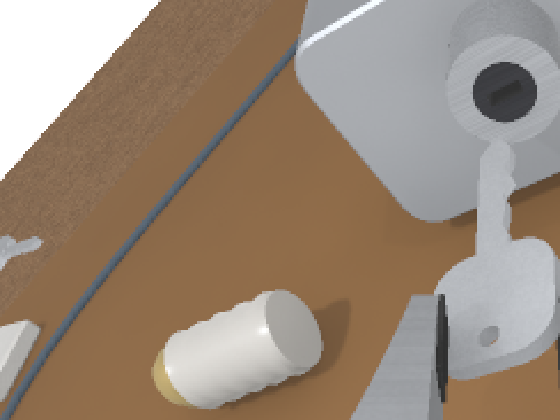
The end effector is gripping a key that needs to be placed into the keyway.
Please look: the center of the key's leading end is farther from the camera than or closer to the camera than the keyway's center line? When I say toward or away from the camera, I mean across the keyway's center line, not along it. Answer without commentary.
Farther
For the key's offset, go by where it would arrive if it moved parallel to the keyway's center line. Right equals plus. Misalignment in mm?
-1 mm
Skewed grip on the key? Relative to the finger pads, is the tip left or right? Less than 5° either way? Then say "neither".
neither
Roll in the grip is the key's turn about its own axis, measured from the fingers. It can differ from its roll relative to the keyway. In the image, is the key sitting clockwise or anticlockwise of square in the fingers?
anticlockwise
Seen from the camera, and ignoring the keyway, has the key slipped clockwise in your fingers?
No
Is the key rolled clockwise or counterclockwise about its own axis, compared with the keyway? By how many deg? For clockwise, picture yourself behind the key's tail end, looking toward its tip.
0°
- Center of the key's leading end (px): (498, 145)
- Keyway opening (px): (504, 93)
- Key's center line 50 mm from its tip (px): (493, 353)
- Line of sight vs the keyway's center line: 34°
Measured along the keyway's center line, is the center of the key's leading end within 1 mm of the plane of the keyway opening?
No
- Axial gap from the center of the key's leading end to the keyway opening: 10 mm
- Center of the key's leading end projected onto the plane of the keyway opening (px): (498, 114)
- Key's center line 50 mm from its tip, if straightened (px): (501, 351)
